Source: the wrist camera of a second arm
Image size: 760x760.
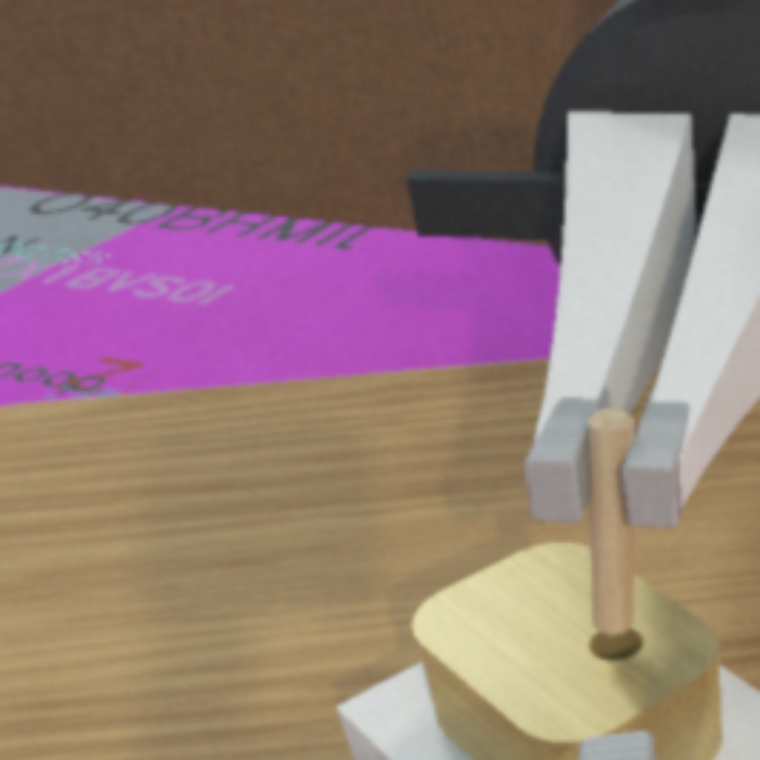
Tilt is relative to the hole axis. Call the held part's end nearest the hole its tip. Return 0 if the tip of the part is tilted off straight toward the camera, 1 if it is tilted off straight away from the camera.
0
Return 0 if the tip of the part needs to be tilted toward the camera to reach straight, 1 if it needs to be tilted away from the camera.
1
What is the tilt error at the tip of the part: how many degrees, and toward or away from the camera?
5° toward the camera
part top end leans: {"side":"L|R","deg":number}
{"side":"R","deg":5}
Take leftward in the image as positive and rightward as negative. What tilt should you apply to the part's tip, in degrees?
-5°
